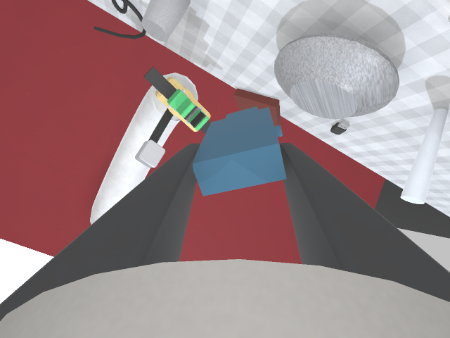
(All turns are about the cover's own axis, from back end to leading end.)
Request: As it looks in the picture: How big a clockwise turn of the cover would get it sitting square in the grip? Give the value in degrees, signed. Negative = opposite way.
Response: 14.9
